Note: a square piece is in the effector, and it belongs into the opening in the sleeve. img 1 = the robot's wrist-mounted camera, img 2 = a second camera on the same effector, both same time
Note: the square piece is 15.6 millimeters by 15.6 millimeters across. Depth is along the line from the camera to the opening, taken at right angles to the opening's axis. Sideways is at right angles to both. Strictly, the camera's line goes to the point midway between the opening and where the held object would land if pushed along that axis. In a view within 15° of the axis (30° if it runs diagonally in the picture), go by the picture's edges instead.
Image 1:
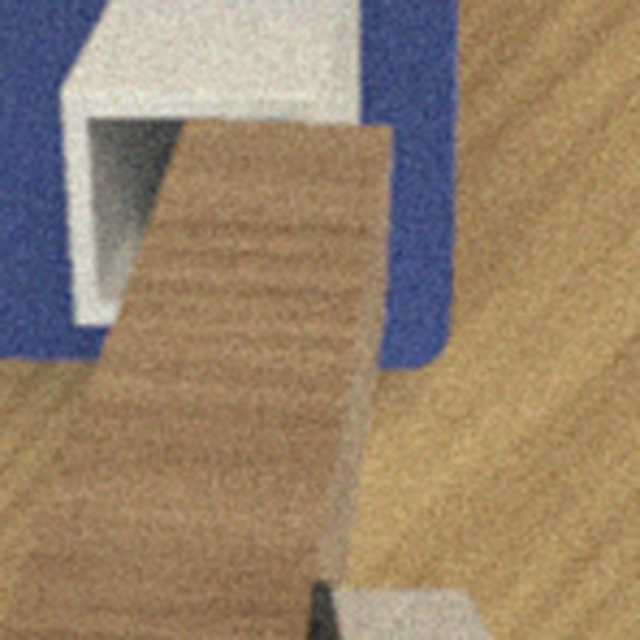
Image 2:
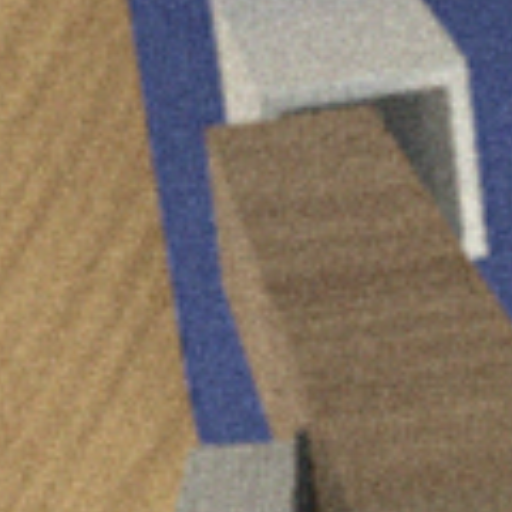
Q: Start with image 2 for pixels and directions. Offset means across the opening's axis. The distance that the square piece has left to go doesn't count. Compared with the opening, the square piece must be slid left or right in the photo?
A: Right
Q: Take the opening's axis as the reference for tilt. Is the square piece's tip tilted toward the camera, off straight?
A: No.
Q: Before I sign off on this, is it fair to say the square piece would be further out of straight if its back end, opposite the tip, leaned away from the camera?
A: No
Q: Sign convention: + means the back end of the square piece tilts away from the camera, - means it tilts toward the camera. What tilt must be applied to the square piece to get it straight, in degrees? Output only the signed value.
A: +2.4
